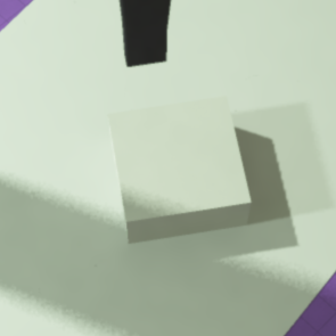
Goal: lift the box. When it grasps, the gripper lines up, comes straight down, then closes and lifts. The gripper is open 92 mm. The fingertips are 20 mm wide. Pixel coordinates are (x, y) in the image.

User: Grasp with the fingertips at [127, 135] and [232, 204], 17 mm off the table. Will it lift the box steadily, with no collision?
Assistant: No
